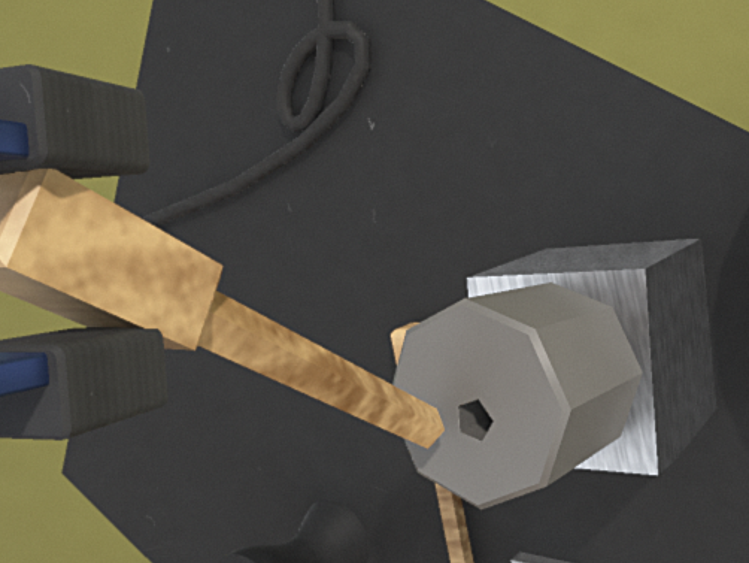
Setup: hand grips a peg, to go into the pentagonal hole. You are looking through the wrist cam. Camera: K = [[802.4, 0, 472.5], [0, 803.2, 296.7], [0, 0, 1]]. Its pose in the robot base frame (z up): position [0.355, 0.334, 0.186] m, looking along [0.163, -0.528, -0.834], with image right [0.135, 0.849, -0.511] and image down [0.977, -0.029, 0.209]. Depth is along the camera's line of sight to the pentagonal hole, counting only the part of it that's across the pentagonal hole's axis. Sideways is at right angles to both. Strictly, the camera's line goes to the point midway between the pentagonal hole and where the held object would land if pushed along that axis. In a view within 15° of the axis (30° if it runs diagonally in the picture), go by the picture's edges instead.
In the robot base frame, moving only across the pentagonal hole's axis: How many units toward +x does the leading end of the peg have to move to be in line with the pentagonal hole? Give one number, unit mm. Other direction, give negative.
-1
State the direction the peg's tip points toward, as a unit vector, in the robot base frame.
[0.57, -0.03, -0.82]
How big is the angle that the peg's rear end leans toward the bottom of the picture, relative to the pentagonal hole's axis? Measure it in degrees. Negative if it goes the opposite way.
-25.3
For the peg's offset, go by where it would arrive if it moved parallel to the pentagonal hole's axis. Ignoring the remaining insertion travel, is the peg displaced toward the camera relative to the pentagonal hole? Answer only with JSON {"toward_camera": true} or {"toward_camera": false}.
{"toward_camera": false}
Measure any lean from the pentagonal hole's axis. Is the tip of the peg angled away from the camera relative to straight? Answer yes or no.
yes
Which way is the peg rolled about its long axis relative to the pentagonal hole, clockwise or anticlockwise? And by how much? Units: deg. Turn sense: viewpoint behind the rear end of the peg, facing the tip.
Clockwise, 1.8°
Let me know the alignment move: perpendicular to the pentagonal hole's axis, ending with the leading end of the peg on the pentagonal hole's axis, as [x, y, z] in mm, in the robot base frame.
[-0.5, 6.3, -0.1]
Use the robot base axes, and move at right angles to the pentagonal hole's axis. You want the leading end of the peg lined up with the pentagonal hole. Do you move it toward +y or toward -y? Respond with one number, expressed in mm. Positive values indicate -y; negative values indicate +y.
-6
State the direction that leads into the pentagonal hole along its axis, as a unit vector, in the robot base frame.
[0.11, 0.00, -0.99]
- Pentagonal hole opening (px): (473, 420)
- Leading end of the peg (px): (427, 428)
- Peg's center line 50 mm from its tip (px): (210, 322)
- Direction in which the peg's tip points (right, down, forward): [0.47, 0.38, 0.79]
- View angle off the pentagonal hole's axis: 34.6°
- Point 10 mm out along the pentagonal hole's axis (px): (441, 434)
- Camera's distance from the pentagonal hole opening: 13.8 cm
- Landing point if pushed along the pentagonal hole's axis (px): (443, 421)
